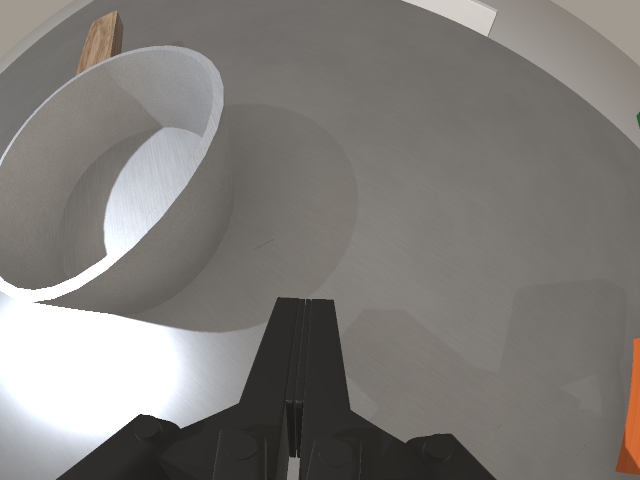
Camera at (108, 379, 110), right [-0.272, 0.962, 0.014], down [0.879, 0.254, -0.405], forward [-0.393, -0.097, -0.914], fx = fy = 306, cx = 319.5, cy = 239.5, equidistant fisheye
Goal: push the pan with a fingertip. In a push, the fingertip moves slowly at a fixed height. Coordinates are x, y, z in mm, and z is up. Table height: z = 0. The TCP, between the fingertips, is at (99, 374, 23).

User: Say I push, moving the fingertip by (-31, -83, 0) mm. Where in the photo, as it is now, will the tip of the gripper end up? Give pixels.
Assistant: (130, 183)

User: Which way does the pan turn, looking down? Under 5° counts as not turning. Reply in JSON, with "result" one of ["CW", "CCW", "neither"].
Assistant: {"result": "neither"}

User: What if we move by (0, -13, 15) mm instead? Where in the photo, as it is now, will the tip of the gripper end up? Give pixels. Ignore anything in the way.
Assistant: (251, 306)

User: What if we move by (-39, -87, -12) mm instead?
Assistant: (145, 181)

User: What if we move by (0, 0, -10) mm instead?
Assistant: (306, 333)

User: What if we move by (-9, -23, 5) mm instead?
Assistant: (235, 272)

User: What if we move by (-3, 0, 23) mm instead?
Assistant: (306, 301)
